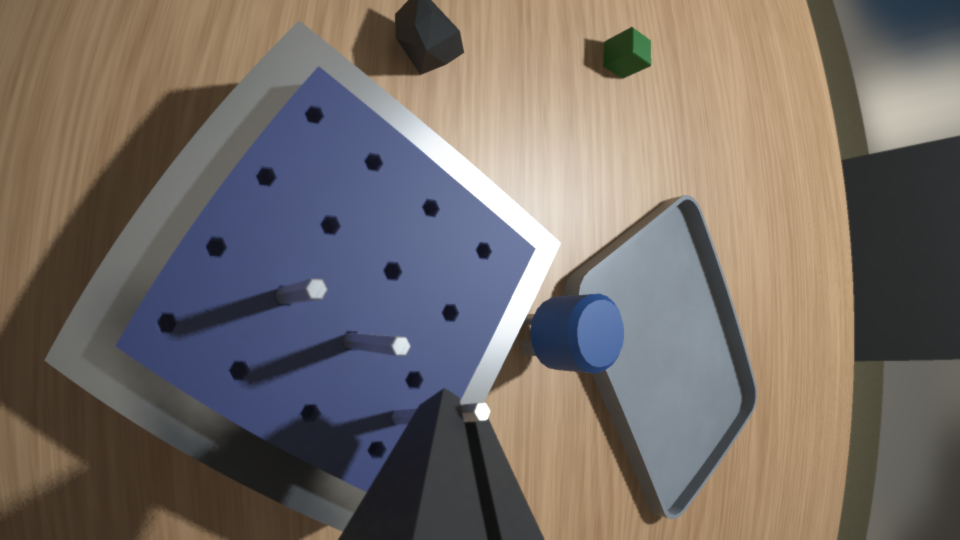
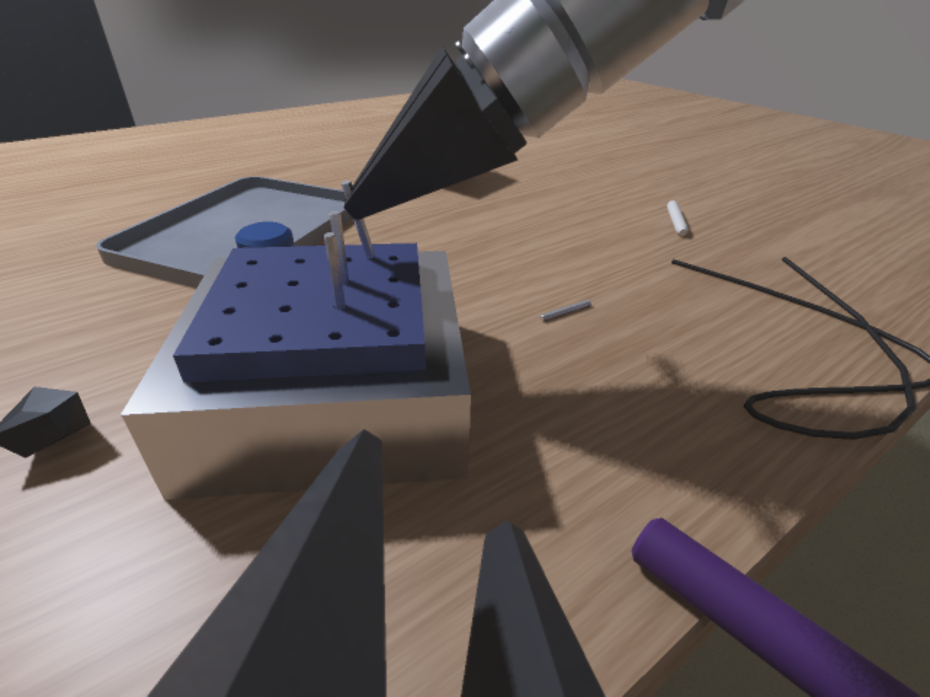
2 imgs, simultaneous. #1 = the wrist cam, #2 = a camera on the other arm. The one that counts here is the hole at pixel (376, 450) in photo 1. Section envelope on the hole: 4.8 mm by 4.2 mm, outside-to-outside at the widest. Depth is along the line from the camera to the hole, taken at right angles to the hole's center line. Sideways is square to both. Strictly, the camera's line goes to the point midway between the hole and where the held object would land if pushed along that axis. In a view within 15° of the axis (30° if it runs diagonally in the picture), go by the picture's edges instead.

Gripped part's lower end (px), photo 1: (398, 417)
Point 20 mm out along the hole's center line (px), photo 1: (409, 469)
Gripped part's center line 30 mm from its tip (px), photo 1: (467, 412)
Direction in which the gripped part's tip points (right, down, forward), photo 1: [-0.61, 0.26, 0.75]
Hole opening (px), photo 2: (393, 258)
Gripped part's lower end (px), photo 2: (371, 256)
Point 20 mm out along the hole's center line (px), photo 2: (391, 216)
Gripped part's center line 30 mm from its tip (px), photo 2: (350, 194)
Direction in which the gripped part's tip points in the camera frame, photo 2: [0.19, 0.77, 0.61]
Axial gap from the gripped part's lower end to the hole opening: 0.5 mm
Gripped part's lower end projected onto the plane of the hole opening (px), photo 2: (371, 258)
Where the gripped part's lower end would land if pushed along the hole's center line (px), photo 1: (397, 416)
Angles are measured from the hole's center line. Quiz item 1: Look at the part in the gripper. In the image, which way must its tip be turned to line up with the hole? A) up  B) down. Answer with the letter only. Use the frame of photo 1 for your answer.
A
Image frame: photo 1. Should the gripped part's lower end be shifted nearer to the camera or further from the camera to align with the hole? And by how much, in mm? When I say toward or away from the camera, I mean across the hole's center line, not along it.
Nearer, 1.1 mm
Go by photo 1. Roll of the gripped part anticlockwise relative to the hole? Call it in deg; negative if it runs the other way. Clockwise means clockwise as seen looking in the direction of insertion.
-0.3
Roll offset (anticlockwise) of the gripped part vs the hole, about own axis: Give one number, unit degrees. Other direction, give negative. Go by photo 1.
-0.3
